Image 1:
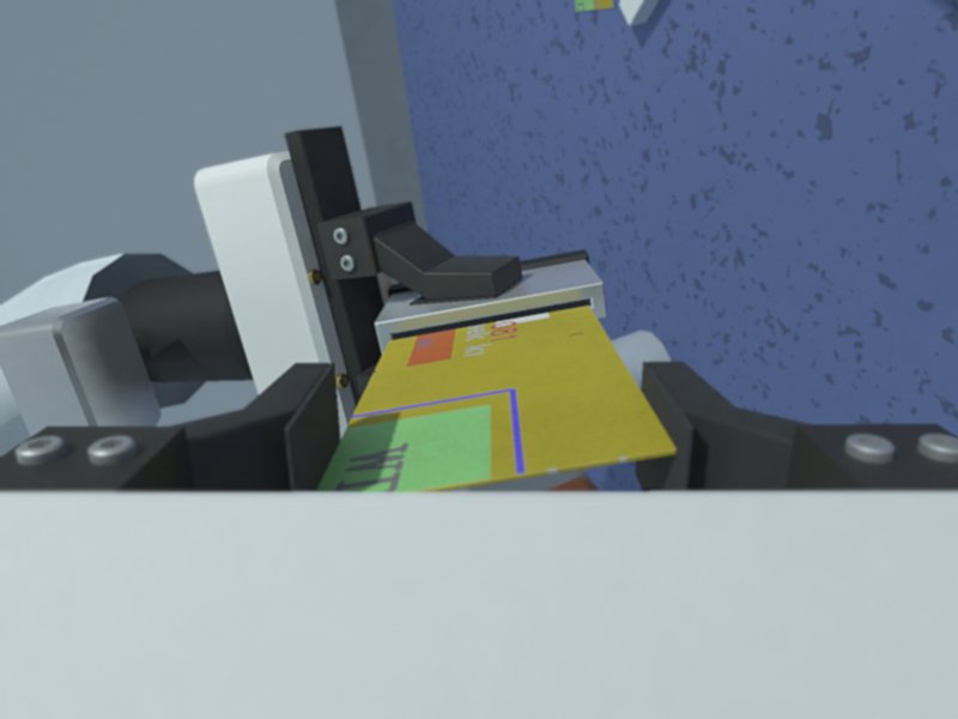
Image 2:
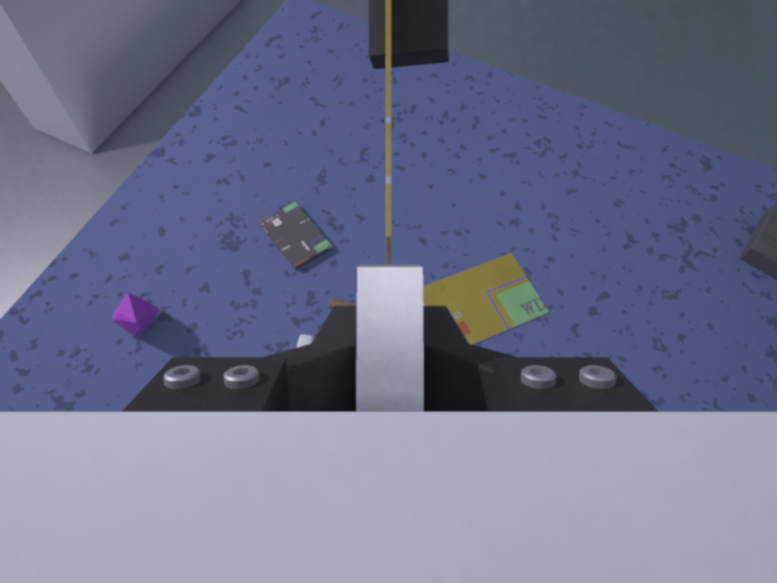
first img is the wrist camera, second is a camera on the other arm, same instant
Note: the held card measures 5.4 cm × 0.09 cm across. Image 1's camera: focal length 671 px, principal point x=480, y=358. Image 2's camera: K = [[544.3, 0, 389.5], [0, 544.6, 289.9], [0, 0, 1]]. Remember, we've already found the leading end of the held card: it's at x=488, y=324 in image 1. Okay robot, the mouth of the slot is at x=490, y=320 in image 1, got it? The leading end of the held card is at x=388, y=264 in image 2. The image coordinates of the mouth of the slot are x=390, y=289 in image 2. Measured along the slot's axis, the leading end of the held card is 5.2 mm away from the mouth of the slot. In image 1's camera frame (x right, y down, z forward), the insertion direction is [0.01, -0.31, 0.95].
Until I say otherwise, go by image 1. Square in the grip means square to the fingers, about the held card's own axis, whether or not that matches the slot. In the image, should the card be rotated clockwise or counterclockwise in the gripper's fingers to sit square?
clockwise
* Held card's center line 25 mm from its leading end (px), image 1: x=488, y=353
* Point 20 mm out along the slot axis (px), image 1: x=491, y=341
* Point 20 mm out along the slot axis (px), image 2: x=390, y=196
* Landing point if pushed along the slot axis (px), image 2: x=388, y=288
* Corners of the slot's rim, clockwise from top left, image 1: x=391, y=334, x=590, y=298, x=591, y=306, x=393, y=342
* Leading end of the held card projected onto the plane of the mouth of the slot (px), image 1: x=488, y=319
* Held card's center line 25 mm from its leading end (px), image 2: x=388, y=149
